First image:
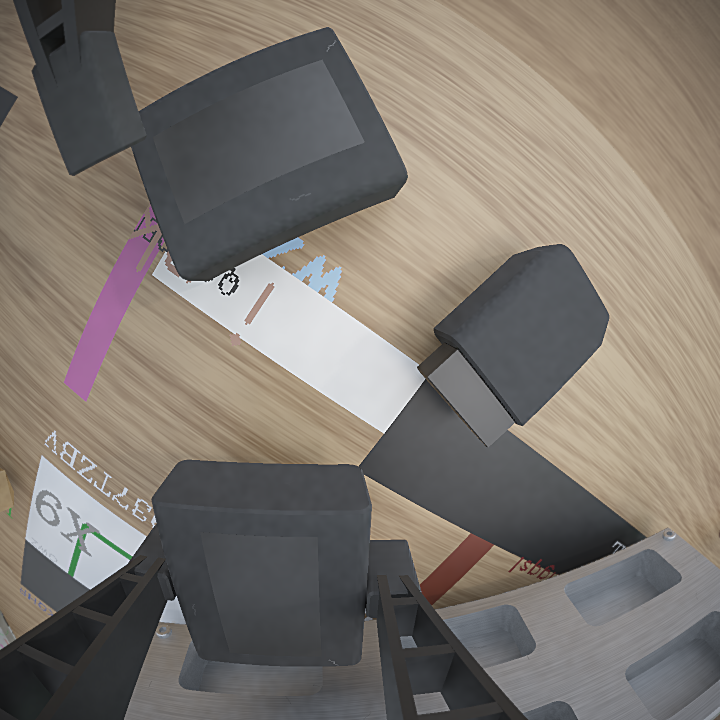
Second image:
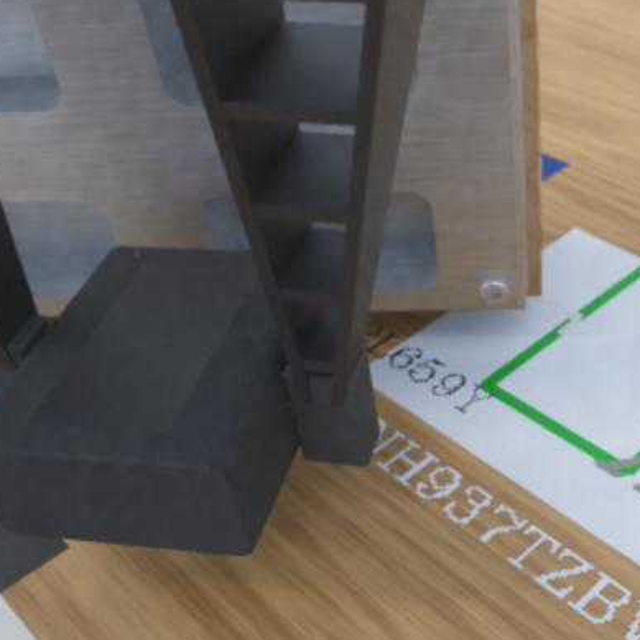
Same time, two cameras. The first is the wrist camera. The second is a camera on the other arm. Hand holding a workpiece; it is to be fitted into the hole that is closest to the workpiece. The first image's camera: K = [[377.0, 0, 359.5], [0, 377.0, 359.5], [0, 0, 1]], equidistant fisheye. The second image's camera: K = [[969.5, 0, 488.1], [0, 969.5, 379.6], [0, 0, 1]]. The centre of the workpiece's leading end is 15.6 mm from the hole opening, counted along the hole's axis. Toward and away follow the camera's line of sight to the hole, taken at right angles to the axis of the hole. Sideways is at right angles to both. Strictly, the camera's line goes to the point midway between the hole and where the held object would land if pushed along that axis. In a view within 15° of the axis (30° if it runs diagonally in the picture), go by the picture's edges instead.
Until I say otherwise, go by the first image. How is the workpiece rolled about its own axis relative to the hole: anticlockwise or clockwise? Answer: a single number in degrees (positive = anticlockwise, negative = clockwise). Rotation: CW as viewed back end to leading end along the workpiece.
2.1

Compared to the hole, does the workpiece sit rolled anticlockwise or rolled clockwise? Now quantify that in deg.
2.1 degrees anticlockwise

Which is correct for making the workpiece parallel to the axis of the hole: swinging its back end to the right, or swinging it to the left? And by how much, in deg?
7.8 degrees left

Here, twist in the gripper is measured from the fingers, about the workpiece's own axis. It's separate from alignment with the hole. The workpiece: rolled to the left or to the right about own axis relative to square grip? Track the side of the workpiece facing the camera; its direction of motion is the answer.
Right

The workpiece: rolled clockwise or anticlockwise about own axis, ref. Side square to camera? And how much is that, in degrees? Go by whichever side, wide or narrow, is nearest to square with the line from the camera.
9.1 degrees clockwise

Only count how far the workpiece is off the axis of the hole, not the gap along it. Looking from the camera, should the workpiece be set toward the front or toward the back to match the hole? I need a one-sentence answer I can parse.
It should be set toward the back.
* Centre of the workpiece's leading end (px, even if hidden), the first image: (279, 638)
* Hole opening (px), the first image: (249, 665)
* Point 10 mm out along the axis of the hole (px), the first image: (239, 646)
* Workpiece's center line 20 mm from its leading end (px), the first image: (271, 582)
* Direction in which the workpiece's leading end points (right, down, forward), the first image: [-0.04, 0.98, 0.18]
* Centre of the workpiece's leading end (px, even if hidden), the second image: (231, 293)
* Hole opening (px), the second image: (322, 245)
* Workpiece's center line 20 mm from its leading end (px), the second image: (181, 376)
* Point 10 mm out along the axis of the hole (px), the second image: (312, 278)
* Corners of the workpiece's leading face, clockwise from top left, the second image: (109, 246), (327, 253), (348, 339), (145, 328)
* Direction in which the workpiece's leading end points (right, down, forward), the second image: [0.18, -0.68, 0.71]
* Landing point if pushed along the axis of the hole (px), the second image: (252, 239)
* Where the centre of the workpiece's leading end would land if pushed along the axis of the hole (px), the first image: (292, 669)
